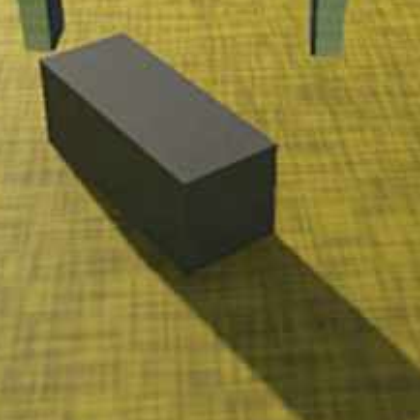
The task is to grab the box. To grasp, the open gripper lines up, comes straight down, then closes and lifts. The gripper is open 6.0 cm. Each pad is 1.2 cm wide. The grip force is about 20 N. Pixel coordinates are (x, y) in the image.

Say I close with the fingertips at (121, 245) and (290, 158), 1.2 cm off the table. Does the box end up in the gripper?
Yes
